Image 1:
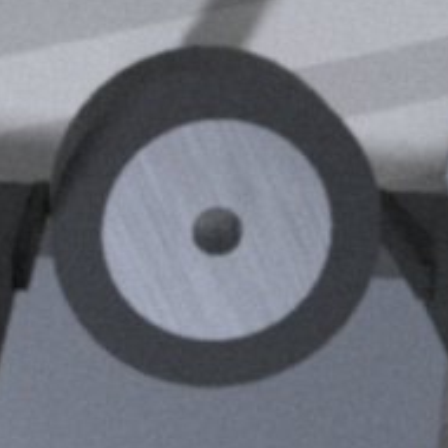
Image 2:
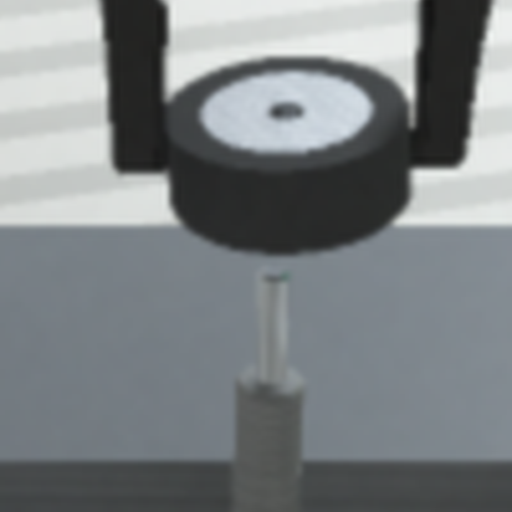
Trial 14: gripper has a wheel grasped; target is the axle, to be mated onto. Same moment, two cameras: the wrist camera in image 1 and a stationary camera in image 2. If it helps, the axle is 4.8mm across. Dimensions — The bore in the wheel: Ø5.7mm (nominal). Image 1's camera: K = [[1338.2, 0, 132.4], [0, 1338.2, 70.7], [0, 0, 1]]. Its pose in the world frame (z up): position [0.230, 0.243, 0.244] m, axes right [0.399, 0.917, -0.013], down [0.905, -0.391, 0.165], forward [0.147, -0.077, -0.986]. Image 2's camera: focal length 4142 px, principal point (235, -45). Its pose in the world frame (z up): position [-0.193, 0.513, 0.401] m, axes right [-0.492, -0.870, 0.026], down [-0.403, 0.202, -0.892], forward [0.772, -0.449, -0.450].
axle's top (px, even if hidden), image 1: (215, 169)
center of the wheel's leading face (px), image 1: (202, 193)
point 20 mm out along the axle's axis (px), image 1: (223, 210)
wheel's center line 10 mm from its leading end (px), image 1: (212, 218)
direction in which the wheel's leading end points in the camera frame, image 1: [-0.06, -0.19, 0.98]
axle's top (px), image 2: (274, 270)
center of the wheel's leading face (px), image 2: (291, 197)
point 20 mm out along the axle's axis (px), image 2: (278, 156)
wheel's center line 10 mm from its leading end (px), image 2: (287, 138)
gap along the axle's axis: 12.8 mm
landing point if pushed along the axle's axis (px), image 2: (288, 270)
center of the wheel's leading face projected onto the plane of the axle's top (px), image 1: (198, 168)
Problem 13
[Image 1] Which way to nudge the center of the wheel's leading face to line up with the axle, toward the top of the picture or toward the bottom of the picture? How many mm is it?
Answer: 0.1 mm down
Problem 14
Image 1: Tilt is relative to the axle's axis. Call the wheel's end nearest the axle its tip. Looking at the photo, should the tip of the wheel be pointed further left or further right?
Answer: It should be pointed further right.
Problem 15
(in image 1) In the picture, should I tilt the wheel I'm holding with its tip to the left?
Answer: No
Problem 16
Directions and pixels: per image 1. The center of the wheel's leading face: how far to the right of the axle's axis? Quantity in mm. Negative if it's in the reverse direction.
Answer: -2.2
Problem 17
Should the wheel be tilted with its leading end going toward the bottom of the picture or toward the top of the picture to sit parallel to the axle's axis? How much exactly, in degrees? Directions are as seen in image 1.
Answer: 2° down
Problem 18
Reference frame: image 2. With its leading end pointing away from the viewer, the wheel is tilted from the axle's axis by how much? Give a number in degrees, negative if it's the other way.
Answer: -1
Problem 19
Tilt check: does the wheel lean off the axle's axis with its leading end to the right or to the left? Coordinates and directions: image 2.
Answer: right
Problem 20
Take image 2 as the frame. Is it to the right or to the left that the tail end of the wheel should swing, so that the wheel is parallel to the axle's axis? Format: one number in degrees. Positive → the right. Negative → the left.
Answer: 5
